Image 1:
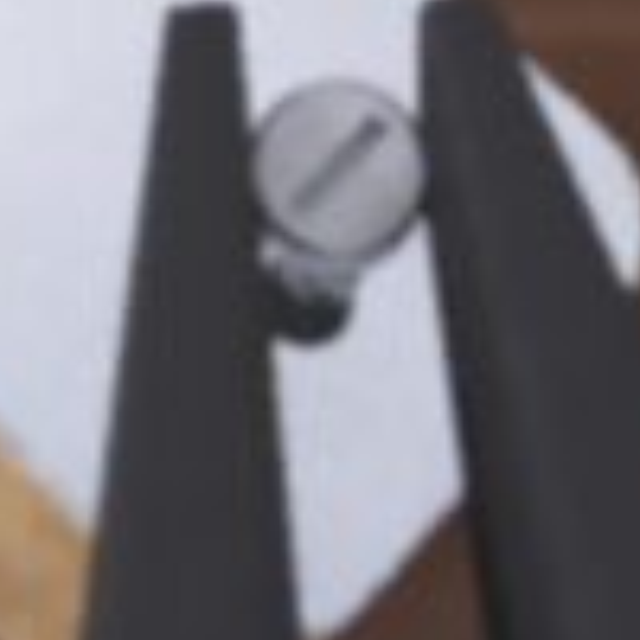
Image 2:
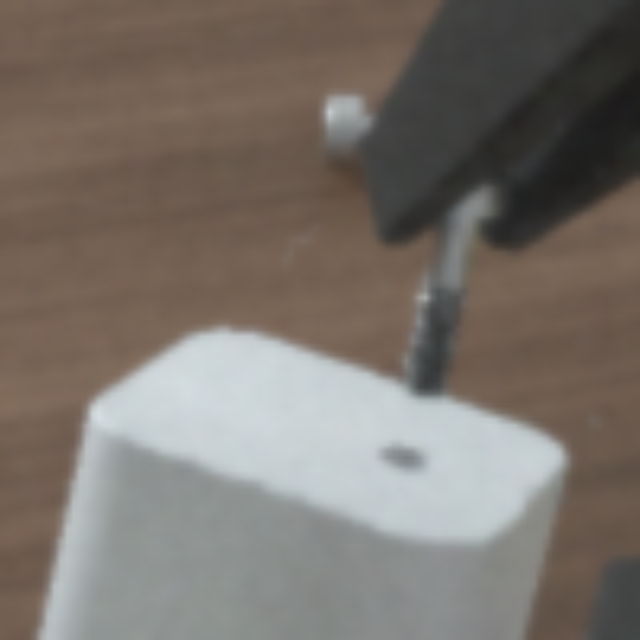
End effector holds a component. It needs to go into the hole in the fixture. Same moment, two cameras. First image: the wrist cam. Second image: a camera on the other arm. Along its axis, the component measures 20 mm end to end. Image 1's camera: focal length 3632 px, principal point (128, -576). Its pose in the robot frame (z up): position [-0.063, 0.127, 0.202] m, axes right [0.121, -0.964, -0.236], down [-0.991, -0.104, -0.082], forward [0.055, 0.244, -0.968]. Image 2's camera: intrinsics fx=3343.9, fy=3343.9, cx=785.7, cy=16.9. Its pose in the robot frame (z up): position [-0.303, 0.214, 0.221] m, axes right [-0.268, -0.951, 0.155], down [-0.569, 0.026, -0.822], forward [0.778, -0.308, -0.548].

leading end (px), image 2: (423, 392)
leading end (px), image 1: (321, 262)
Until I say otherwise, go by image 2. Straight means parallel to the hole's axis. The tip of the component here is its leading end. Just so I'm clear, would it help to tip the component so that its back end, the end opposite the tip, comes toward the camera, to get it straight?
Yes
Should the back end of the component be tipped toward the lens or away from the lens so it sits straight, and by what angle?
Toward the lens, 4°
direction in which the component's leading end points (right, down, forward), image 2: [-0.21, 0.96, 0.18]
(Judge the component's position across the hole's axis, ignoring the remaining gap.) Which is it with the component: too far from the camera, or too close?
Too far from the camera, 1 mm.
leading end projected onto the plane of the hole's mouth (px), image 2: (408, 454)
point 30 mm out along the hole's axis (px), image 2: (487, 131)
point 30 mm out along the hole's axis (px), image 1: (335, 214)
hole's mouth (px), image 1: (306, 296)
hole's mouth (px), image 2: (407, 458)
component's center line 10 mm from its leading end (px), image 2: (446, 281)
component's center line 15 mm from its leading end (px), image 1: (334, 194)
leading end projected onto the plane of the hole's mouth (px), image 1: (316, 277)
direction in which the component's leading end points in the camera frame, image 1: [0.01, 0.41, 0.91]
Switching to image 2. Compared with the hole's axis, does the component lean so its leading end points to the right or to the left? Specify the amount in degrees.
2° right
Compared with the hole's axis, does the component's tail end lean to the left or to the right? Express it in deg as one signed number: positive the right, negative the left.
-2
